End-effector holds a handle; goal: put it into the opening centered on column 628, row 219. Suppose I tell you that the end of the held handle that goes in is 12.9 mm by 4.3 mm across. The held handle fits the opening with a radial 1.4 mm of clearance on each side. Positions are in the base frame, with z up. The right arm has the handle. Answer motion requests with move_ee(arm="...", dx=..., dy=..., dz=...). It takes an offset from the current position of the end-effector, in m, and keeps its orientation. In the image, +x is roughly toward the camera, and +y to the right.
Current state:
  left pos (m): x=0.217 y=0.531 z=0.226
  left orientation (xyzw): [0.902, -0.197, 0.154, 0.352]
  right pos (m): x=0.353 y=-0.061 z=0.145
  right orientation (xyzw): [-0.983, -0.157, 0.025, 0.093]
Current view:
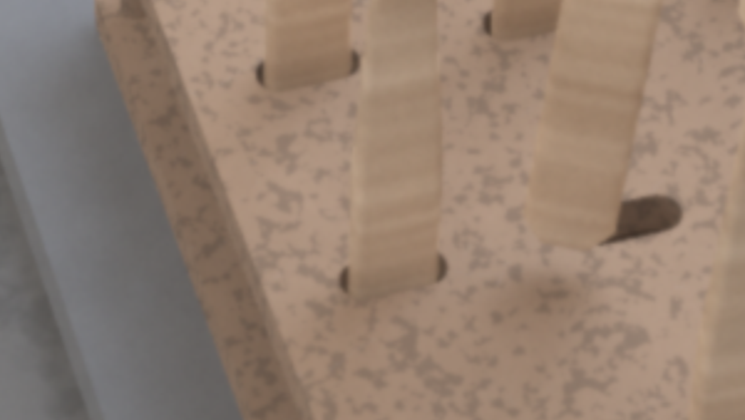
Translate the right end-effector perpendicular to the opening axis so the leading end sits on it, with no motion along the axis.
move_ee(arm="right", dx=-0.010, dy=0.009, dz=0.000)
